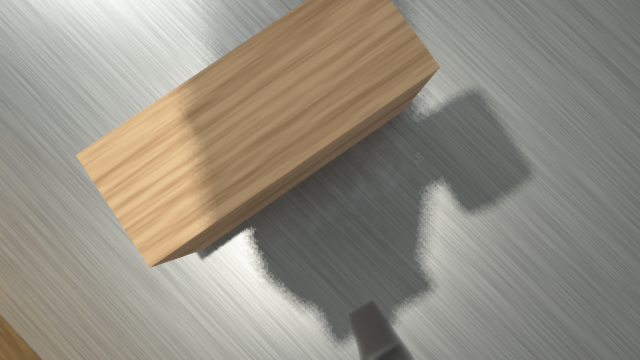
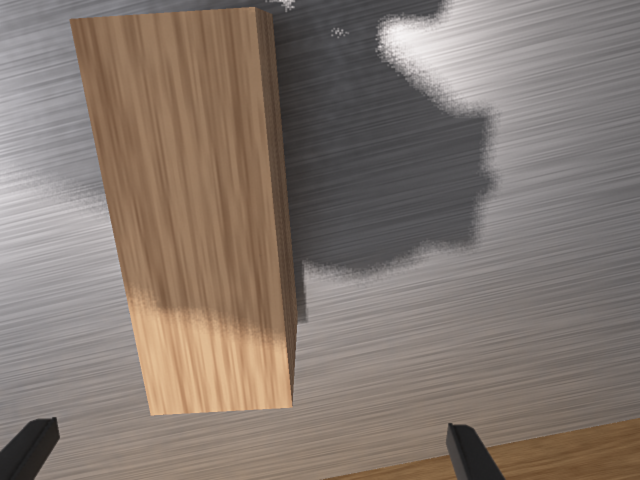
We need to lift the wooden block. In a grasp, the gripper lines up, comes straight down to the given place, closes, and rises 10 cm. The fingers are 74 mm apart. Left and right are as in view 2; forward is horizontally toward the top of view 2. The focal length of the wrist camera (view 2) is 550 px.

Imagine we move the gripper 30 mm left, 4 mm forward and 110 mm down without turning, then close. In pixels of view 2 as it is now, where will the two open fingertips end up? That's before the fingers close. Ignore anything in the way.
(105, 221) and (303, 225)

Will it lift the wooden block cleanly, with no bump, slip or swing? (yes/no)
yes

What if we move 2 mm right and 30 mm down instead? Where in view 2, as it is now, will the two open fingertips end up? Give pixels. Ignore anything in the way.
(119, 344) and (426, 349)

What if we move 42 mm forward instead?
(14, 215) and (467, 225)
